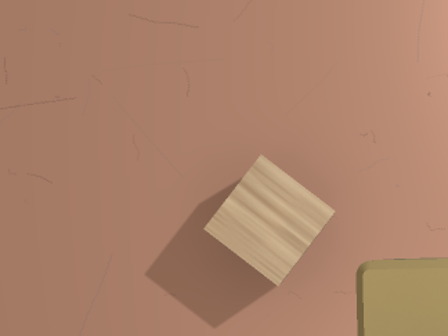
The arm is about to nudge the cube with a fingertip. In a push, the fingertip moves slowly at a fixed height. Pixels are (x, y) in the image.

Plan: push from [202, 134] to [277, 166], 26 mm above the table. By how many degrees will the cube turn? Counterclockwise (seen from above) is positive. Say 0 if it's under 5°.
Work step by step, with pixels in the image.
In the image, it goes mostly right.
The center of mass is at [271, 221].
The push's line passes above the center of mass.
Pushing right, above the center of mass, turns it clockwise.
Answer: -23
